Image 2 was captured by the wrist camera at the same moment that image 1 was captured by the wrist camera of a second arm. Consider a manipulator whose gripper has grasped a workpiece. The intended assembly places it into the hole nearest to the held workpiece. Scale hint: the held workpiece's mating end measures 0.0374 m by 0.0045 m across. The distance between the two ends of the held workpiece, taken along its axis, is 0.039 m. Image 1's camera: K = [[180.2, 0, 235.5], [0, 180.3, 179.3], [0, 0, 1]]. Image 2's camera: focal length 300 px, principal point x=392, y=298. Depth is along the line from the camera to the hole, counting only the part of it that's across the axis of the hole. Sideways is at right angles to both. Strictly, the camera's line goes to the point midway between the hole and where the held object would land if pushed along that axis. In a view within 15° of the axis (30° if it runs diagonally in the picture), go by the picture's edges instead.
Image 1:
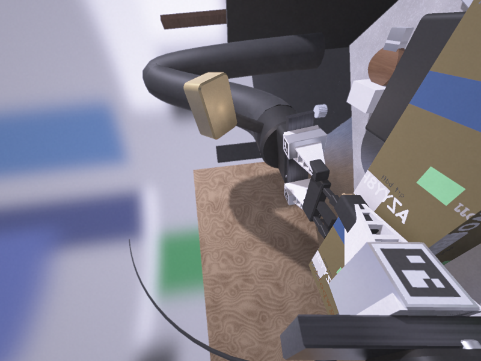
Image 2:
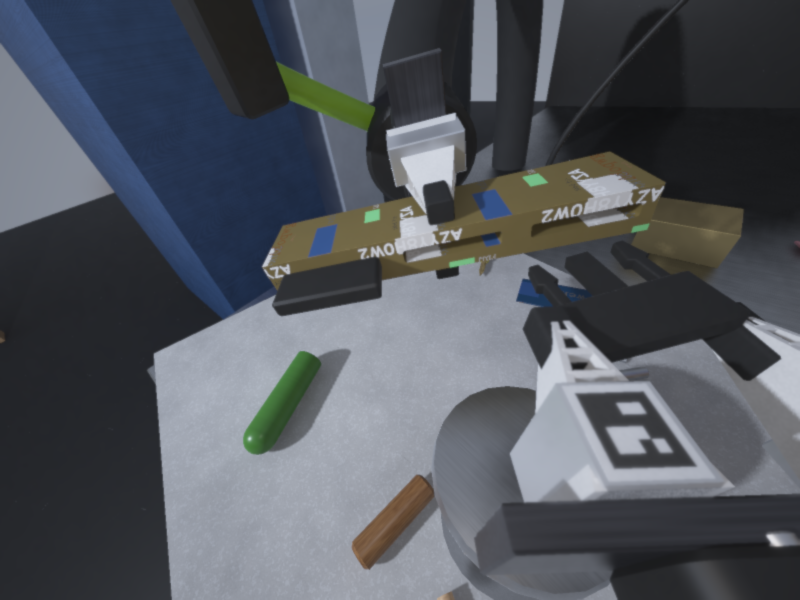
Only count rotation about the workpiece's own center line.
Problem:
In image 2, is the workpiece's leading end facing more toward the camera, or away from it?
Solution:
away

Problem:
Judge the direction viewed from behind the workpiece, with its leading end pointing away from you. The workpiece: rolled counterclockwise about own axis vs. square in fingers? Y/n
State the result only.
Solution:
yes
